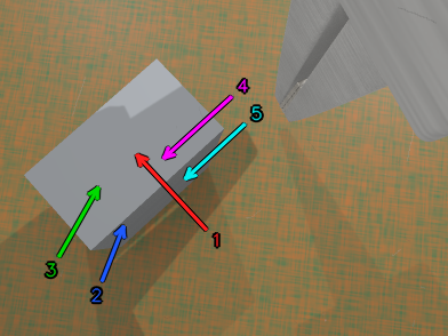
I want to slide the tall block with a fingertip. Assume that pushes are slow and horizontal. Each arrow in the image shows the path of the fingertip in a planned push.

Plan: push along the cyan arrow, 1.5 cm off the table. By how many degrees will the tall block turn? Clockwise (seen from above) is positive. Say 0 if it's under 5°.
18
